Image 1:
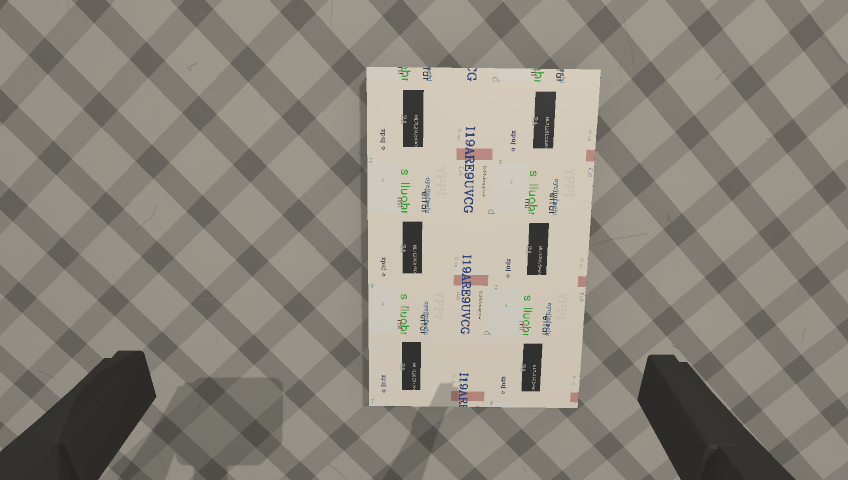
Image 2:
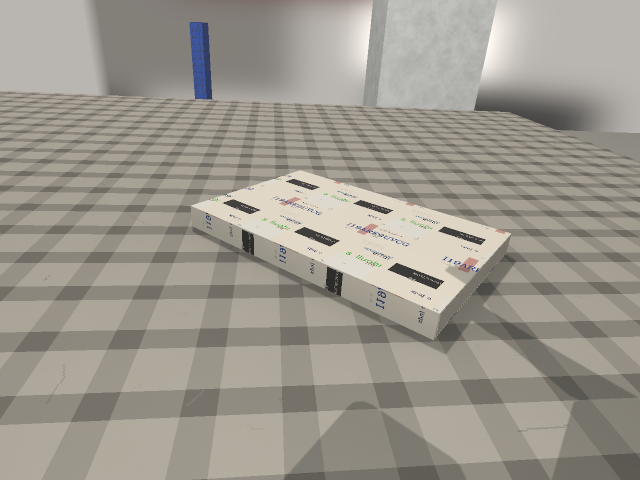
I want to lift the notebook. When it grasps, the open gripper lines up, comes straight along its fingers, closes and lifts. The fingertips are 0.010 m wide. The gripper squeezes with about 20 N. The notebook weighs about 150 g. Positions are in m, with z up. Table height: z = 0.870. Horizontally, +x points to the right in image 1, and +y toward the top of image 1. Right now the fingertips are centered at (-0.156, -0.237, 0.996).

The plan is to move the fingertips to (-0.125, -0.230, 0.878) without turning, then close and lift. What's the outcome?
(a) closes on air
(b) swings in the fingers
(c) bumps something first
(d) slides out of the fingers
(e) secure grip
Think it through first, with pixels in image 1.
Open fingertips: (361, 243) and (597, 245)
Their height above the table: 0.008 m
Way in: clear.
The fingers overlap it by 0.007 m from their tips.
Width at the pads: 0.096 m
Once gripped, the pads press on it head-on.
Weight: about 150 g
Center of mass: (476, 244)
The pads can hold that.
Answer: e

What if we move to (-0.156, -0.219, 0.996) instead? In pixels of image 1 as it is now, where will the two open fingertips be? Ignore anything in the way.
(143, 293) and (647, 297)

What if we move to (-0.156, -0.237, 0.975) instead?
(195, 339) and (606, 342)

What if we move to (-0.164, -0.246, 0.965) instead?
(182, 354) and (560, 356)

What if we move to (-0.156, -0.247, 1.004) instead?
(132, 437) and (656, 440)

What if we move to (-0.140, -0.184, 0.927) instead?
(295, 134) and (610, 137)

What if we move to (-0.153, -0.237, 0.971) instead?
(212, 333) and (611, 336)

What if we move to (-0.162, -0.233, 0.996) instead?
(119, 353) and (612, 357)
